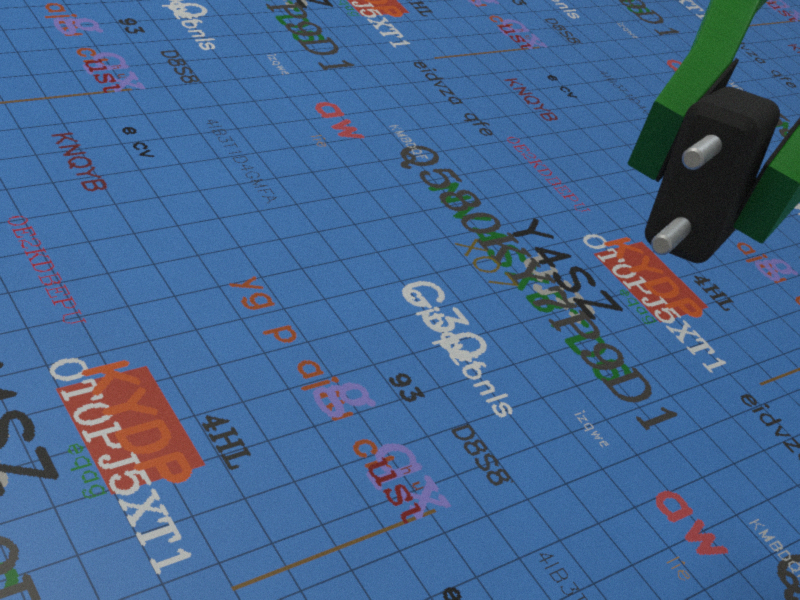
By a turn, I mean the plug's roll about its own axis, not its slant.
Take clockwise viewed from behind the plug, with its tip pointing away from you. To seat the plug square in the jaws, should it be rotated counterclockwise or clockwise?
Counterclockwise

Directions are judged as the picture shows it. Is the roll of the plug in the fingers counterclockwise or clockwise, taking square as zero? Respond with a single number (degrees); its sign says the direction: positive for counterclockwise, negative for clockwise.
10

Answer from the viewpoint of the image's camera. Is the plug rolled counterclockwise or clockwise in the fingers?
Counterclockwise
